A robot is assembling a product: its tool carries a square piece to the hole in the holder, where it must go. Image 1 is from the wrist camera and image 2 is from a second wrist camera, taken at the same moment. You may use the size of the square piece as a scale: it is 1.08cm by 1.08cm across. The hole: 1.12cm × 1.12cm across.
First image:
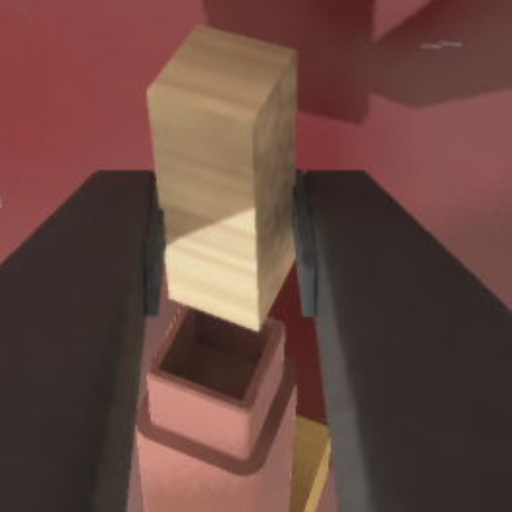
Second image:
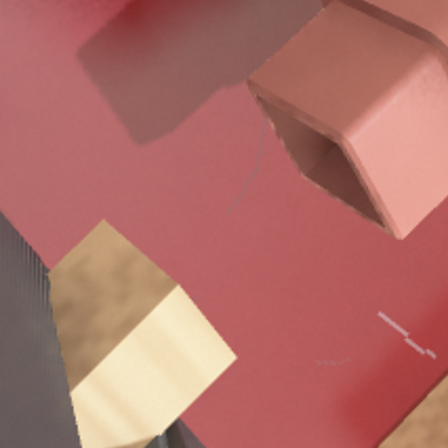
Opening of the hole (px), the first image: (217, 347)
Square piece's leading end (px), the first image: (233, 277)
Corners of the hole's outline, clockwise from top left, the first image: (194, 297), (274, 326), (242, 401), (157, 369)
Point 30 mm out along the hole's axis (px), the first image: (214, 184)
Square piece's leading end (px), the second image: (169, 287)
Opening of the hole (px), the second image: (320, 161)
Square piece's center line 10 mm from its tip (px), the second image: (81, 375)
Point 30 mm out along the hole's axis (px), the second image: (60, 406)
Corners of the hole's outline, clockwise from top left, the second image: (255, 94), (338, 144), (387, 229), (304, 175)
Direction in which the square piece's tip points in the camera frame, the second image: [0.72, -0.68, 0.14]
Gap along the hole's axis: 17.2 mm
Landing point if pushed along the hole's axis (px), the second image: (319, 146)
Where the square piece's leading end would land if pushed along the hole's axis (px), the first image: (233, 364)

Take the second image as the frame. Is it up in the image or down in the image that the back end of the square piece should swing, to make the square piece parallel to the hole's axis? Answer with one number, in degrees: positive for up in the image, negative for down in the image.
1.4

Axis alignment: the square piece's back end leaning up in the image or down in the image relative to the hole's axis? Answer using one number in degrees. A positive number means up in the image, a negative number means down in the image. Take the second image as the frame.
-1.4

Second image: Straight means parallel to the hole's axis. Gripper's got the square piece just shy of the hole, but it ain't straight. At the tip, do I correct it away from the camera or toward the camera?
Away

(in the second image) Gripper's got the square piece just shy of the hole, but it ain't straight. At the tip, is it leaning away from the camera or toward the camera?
Toward

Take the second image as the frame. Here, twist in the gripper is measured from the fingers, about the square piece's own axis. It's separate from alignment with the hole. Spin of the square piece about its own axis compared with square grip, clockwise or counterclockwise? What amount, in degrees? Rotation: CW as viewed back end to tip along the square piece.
24.8 degrees clockwise

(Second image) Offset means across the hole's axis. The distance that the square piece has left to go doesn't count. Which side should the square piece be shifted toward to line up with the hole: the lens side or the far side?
the far side
